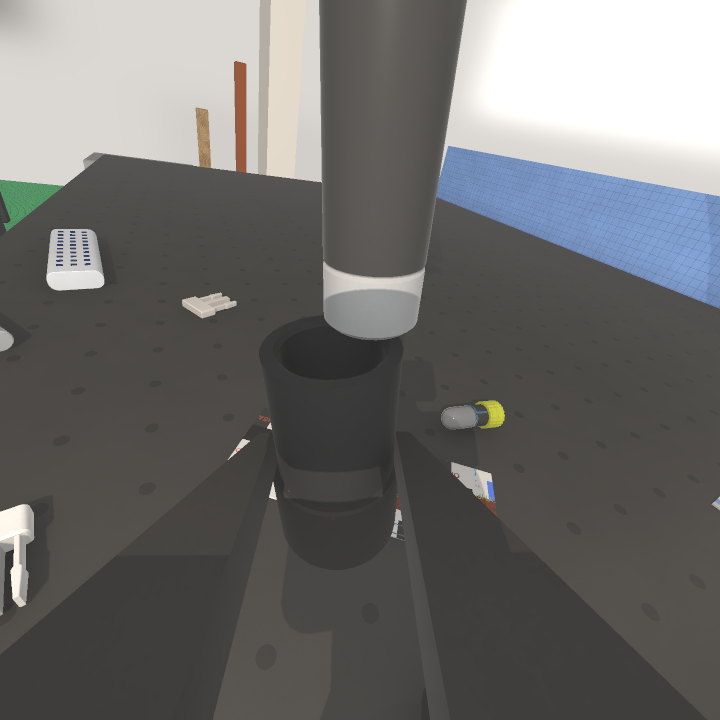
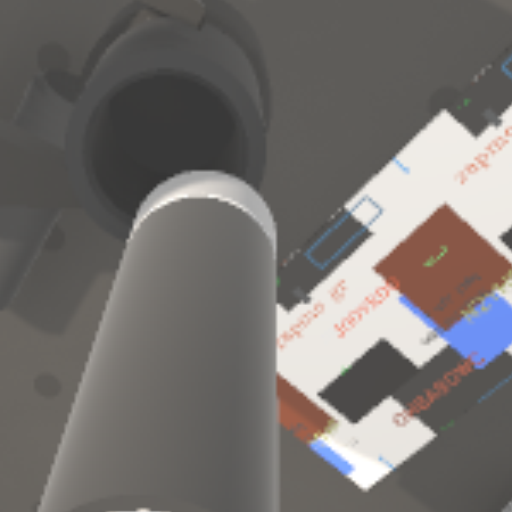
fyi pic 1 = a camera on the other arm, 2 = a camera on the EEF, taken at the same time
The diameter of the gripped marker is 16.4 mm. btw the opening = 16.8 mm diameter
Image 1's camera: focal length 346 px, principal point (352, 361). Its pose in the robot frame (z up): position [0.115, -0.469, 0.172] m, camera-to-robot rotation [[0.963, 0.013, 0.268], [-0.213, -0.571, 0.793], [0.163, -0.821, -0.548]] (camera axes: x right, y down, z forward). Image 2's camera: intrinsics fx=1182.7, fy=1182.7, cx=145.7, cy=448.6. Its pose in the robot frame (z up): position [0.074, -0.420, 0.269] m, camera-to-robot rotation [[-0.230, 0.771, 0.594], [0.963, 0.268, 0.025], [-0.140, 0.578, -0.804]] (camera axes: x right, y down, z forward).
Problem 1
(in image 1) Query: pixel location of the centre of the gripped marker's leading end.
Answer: (370, 319)
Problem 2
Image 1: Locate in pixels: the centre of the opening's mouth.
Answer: (331, 345)
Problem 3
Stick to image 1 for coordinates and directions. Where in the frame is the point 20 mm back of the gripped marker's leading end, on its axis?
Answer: (378, 196)
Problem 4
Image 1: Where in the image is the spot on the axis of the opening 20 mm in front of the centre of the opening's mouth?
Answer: (326, 209)
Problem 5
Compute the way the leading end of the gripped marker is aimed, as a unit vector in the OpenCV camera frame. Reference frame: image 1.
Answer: [-0.03, 0.82, 0.57]
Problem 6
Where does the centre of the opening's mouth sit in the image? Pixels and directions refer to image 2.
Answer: (165, 154)
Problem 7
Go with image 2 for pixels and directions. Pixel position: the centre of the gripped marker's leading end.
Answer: (204, 238)
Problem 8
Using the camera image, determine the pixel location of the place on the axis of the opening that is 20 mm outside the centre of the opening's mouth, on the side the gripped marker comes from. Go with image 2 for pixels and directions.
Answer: (155, 203)
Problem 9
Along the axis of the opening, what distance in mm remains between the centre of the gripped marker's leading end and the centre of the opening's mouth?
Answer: 0.4 mm
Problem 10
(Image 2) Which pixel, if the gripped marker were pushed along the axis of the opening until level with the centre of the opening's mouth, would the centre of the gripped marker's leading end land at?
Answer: (204, 237)
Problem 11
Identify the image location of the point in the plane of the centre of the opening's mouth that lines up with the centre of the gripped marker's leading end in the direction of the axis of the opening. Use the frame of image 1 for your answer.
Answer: (370, 321)
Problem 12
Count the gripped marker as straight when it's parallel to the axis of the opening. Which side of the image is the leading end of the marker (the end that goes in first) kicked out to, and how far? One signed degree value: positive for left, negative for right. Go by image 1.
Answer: 2°
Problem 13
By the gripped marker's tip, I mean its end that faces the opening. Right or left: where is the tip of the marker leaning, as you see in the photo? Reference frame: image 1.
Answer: left
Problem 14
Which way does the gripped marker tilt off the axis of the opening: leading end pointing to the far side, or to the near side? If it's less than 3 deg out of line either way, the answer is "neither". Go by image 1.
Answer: neither
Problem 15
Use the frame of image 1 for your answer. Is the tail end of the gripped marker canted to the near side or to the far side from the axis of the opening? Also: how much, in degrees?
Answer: Near side, 1 deg
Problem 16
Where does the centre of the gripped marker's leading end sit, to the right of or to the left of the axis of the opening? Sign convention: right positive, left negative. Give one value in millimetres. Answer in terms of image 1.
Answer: 6.4
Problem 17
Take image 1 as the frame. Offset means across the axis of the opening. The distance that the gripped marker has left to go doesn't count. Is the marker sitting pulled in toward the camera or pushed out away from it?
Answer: Pushed out away from the camera, 8.4 mm.
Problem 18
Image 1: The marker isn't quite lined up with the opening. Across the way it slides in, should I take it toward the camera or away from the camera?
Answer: toward
